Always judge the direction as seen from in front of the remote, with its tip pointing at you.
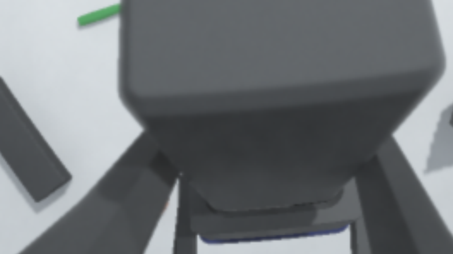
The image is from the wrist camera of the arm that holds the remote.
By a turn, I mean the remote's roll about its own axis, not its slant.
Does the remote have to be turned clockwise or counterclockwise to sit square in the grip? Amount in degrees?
Counterclockwise, 10°
